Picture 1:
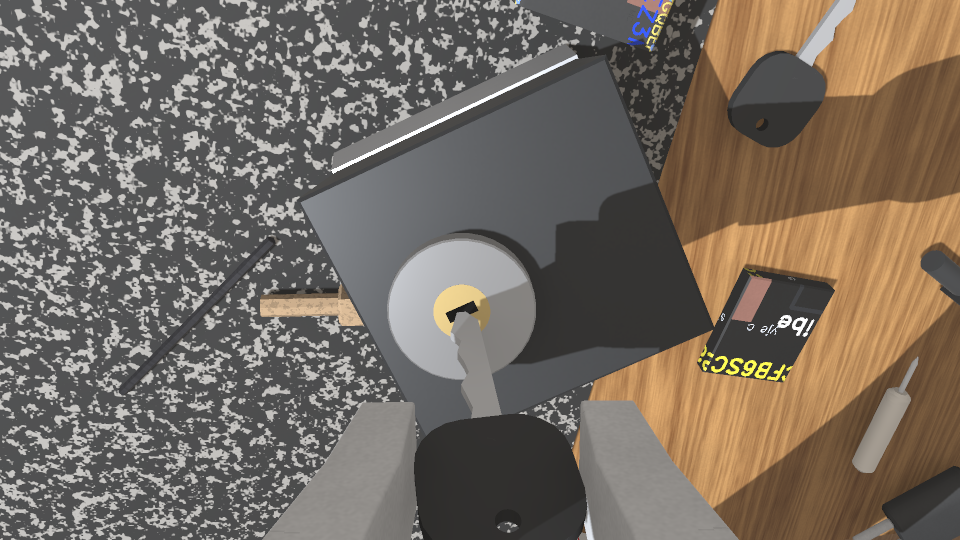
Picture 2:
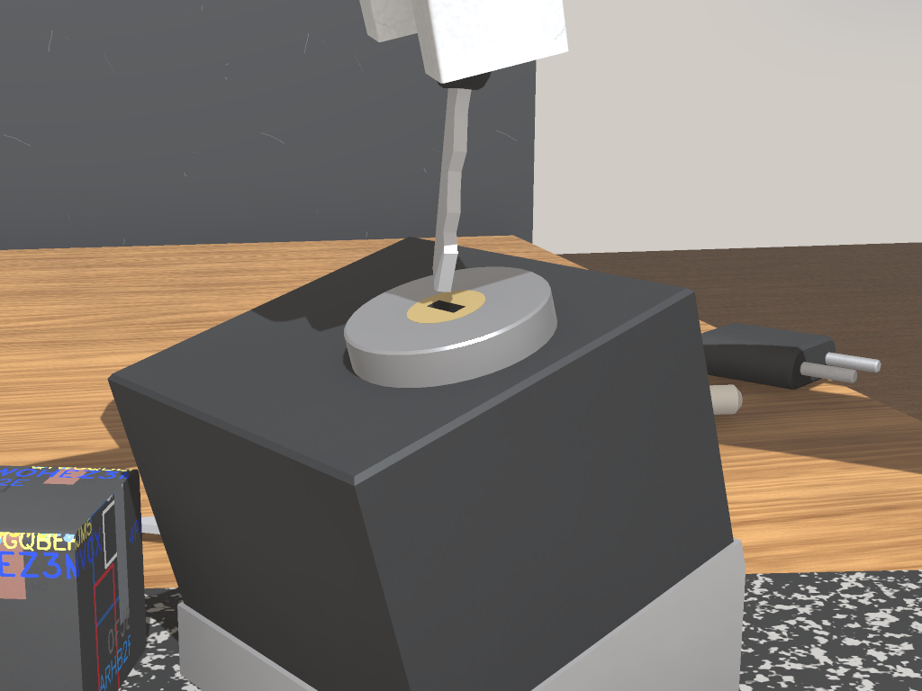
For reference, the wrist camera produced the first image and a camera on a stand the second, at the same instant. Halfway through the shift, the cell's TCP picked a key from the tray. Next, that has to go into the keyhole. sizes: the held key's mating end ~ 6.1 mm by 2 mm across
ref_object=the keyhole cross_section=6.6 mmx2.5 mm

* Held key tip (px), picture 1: [461, 315]
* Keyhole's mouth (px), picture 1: [461, 311]
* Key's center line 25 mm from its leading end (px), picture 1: [480, 402]
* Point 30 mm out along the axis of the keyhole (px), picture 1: [459, 368]
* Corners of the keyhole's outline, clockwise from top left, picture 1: [445, 312], [473, 300], [478, 310], [450, 323]
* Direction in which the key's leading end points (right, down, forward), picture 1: [-0.18, -0.57, 0.81]
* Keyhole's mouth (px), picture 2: [446, 306]
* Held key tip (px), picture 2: [442, 291]
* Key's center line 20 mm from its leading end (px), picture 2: [454, 156]
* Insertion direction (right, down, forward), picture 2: [0.21, 0.90, 0.38]
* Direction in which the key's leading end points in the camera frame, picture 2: [-0.09, 0.98, 0.16]
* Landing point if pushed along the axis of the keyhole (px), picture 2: [446, 306]
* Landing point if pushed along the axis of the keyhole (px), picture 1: [461, 311]

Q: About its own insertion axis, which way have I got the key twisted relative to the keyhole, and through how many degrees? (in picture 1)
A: Clockwise, through 24 degrees.

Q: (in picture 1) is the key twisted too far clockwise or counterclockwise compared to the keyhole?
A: clockwise

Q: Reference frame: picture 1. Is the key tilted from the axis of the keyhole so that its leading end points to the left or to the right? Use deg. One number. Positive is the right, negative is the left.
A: -10

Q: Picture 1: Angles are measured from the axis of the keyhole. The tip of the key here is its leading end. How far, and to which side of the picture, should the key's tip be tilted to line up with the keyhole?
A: 10° to the right

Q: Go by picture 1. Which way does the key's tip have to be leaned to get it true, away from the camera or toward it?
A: Away

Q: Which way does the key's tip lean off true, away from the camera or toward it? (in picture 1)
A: Toward
